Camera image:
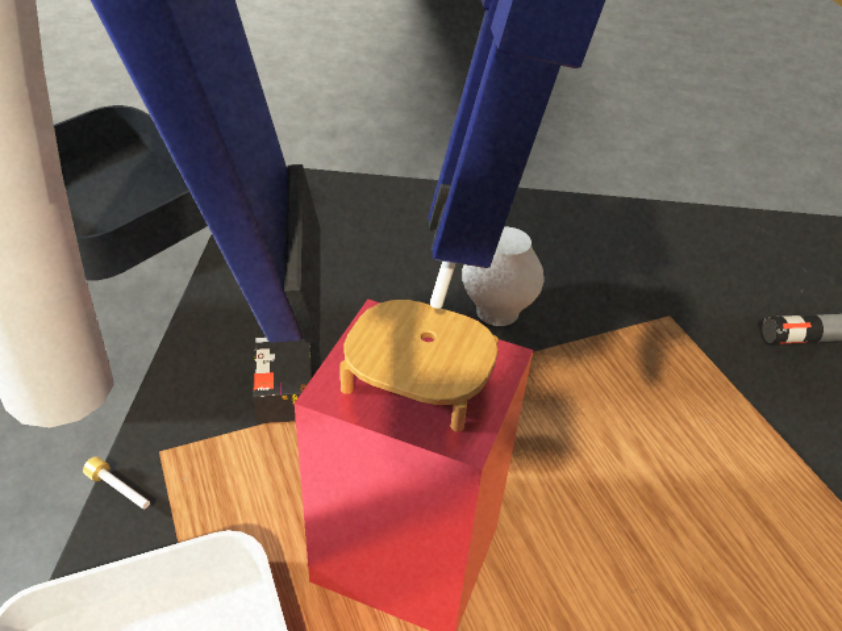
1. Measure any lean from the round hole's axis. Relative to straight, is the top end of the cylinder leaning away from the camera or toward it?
It leans 4 degrees away from the camera.
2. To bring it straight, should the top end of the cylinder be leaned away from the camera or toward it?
Lean it 4 degrees toward the camera.
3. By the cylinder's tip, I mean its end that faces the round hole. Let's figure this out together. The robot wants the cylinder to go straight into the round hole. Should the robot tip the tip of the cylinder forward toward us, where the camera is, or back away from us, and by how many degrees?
Back away from us, 4 degrees.
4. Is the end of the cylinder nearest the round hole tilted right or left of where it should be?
left
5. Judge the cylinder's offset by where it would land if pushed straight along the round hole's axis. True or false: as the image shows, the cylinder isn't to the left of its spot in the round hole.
True
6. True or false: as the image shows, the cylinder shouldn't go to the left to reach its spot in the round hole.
False
